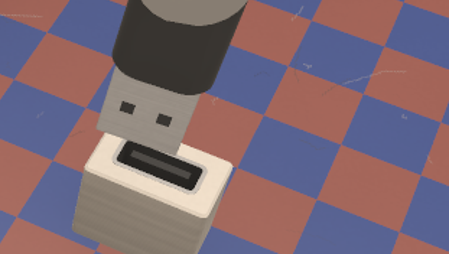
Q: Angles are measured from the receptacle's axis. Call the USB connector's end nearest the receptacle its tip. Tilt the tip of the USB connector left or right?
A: Right

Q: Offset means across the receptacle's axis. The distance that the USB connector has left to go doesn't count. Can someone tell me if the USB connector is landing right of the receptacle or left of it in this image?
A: It's landing left of it.

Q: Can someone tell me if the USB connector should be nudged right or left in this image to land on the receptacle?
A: It should be nudged right.

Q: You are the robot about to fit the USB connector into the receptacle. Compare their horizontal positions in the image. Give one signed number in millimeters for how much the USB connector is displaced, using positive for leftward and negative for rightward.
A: +4 mm

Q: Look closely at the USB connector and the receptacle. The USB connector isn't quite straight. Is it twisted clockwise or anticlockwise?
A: anticlockwise

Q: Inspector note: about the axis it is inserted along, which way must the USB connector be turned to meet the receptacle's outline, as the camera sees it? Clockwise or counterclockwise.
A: clockwise

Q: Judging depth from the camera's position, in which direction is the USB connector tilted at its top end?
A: Away from the camera's position

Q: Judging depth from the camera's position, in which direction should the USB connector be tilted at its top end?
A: Toward the camera's position

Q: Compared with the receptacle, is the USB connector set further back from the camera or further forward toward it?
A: Further forward

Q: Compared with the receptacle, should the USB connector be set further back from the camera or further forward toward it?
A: Further back

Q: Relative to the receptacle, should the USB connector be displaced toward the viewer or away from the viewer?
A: Away from the viewer
